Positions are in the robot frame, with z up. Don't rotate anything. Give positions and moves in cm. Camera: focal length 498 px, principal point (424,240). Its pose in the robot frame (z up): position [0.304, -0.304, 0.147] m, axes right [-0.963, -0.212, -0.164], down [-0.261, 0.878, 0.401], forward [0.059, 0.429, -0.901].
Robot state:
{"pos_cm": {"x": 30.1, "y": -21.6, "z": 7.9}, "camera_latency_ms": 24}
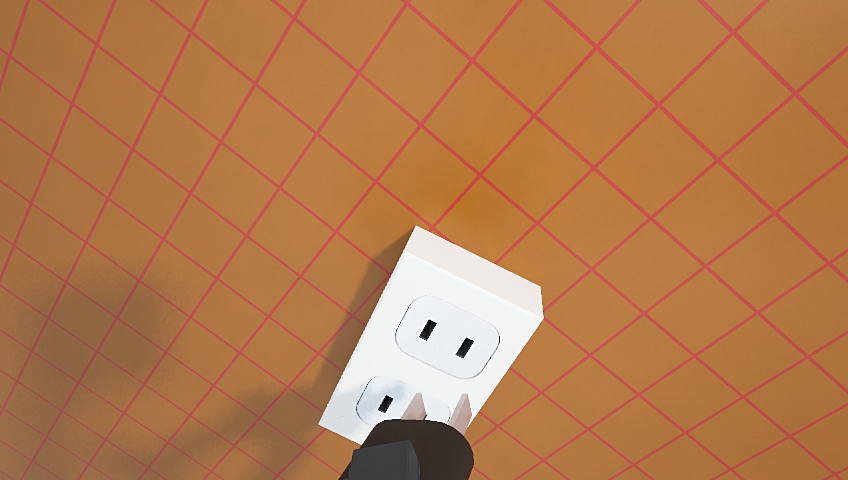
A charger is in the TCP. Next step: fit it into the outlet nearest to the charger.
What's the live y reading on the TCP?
-21.6

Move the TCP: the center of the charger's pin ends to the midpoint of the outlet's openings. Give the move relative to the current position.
{"x": 0.3, "y": 0.0, "z": -2.7}

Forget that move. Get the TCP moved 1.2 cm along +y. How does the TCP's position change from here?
{"x": 0.0, "y": 1.2, "z": 0.0}

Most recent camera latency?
24 ms
